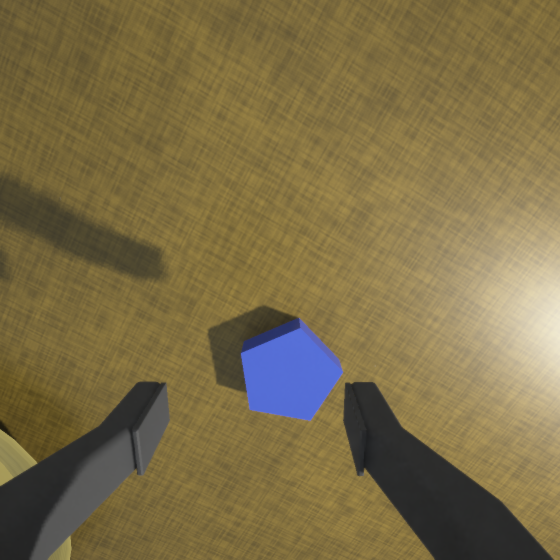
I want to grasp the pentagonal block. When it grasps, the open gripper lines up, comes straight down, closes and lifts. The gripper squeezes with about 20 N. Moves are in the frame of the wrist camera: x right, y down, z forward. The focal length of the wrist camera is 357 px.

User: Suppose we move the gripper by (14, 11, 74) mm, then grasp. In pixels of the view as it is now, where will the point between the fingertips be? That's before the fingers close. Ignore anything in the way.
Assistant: (288, 377)

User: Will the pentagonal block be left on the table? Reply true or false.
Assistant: false
